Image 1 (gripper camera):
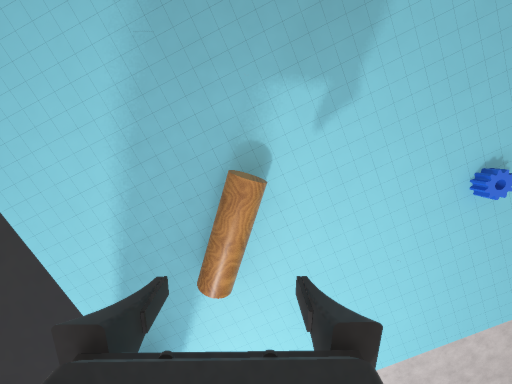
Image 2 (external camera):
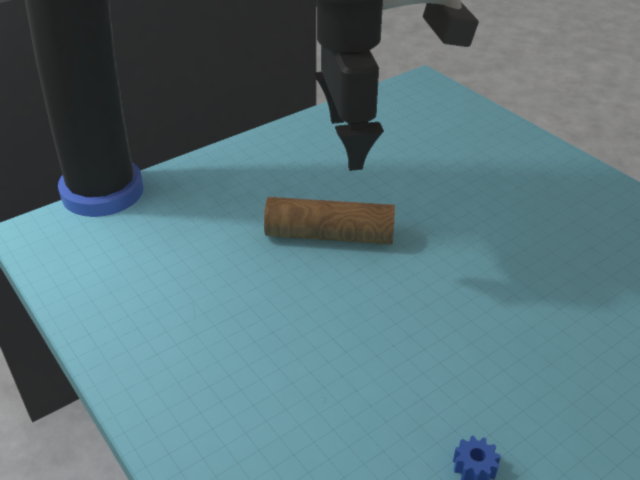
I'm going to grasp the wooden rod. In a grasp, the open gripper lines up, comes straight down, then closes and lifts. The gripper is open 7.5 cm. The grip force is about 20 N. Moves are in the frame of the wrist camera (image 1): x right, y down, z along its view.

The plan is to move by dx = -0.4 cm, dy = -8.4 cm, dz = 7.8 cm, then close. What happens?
The fingers miss it, and close on air.

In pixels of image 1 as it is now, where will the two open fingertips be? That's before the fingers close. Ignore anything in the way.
[199, 161] and [276, 162]

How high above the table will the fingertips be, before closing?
2.3 cm

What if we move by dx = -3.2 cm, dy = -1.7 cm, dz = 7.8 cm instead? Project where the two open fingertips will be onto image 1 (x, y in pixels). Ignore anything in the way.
[169, 230] and [247, 230]

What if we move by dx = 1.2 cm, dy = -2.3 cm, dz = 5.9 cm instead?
[211, 228] and [296, 228]
